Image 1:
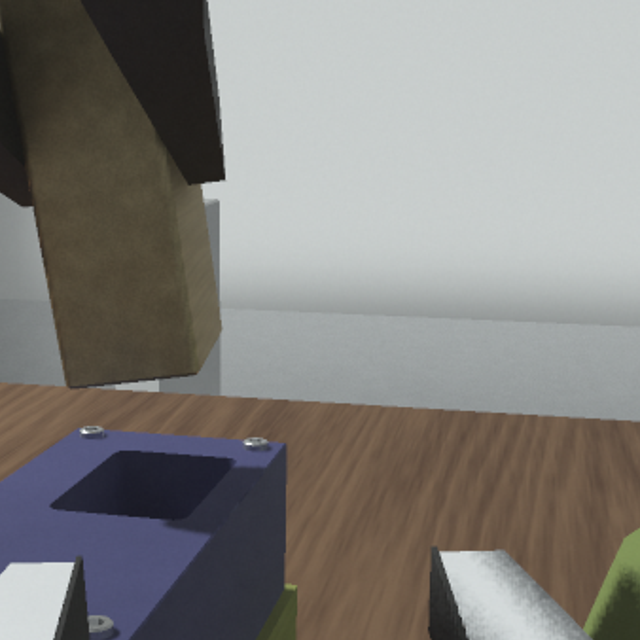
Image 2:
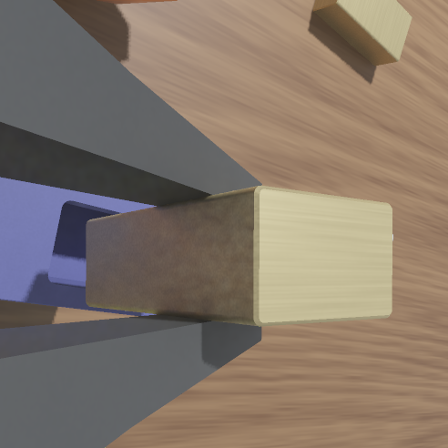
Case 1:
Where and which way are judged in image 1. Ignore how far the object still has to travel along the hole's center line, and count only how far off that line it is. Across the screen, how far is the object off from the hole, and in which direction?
0.7 mm to the right
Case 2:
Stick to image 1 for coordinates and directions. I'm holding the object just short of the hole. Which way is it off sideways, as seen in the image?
Right.
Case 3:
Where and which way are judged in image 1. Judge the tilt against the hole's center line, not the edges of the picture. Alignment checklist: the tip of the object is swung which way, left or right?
right
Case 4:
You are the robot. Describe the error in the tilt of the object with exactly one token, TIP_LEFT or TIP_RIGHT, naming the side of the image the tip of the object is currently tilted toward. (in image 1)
TIP_RIGHT
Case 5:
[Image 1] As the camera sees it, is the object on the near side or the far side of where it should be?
the near side
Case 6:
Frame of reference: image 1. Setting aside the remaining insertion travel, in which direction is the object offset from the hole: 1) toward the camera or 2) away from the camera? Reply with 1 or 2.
1
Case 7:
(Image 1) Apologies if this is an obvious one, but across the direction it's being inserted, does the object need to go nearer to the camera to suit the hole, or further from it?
further
